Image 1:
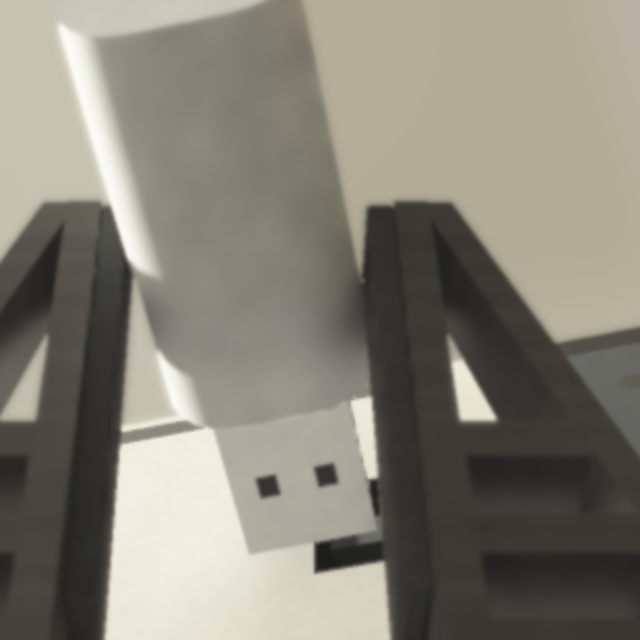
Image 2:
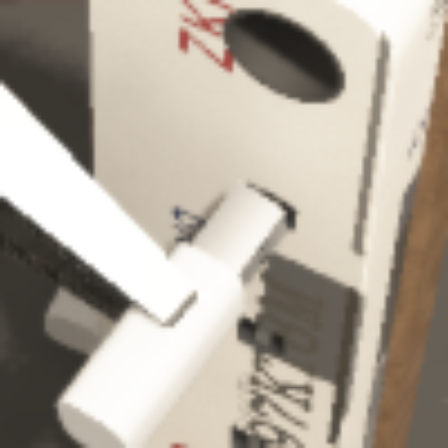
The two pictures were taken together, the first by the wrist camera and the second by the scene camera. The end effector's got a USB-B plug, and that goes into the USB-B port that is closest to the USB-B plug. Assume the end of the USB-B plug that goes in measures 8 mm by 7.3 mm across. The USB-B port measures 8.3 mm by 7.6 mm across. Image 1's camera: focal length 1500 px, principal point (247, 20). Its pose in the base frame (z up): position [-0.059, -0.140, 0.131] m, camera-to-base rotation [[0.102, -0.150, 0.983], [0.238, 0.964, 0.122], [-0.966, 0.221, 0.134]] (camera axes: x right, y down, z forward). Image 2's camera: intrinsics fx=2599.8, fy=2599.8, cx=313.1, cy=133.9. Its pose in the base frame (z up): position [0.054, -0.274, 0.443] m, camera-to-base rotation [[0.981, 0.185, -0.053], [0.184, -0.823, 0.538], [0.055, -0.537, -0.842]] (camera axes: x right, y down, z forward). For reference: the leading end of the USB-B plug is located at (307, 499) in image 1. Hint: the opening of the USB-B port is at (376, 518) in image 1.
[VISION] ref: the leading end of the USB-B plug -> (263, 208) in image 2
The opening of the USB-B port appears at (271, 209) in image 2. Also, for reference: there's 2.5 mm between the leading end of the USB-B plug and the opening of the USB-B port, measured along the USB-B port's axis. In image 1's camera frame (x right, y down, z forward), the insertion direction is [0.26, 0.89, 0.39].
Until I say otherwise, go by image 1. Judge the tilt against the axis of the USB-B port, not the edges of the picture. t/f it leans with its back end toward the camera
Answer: true
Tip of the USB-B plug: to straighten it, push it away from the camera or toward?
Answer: Toward
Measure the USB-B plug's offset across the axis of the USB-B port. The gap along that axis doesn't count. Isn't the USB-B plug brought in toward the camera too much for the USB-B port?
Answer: No
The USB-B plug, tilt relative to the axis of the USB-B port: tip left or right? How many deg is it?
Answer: Left, 3 degrees
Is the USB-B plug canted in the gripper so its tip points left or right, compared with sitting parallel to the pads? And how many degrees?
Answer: Right, 11 degrees
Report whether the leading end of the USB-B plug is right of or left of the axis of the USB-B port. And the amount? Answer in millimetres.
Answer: Left, 4 mm
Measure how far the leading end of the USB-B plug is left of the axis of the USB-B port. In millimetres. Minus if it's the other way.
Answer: 4
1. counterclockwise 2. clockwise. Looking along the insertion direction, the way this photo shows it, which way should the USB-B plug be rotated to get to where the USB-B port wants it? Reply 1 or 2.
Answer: 2
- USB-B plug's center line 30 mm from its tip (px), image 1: (209, 113)
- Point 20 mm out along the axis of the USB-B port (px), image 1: (300, 260)
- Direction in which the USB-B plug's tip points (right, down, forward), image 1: [0.19, 0.85, 0.49]
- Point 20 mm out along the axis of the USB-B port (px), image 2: (201, 325)
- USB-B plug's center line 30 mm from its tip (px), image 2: (133, 381)
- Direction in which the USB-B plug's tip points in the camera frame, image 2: [0.55, -0.72, 0.42]
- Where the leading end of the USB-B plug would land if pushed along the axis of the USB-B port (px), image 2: (272, 194)
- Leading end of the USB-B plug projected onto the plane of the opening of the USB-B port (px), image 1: (316, 529)
